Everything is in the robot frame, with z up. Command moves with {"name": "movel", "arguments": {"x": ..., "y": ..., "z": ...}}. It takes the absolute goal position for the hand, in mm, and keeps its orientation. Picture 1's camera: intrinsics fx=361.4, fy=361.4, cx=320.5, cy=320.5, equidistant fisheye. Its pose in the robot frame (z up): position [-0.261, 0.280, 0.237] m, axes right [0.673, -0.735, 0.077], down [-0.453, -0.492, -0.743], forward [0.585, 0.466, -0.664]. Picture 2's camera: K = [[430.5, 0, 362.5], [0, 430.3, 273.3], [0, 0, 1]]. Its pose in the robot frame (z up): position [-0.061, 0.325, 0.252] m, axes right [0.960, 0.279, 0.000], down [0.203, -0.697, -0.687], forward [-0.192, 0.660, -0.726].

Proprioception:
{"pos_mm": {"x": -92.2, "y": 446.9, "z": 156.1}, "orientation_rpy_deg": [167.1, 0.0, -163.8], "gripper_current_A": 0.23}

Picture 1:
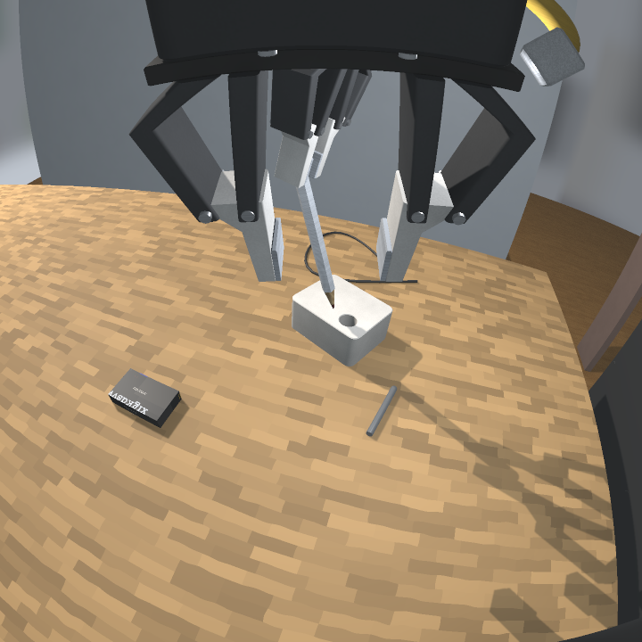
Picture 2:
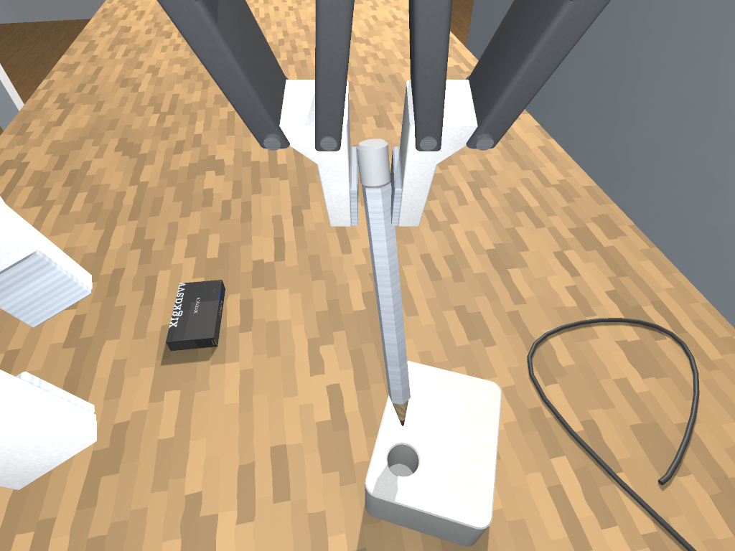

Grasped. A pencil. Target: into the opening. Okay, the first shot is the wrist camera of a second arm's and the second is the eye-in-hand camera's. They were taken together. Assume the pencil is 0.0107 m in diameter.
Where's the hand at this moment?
{"x": -92.2, "y": 446.9, "z": 156.1}
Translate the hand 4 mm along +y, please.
{"name": "movel", "arguments": {"x": -92.2, "y": 450.9, "z": 156.1}}
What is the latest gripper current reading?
0.23 A
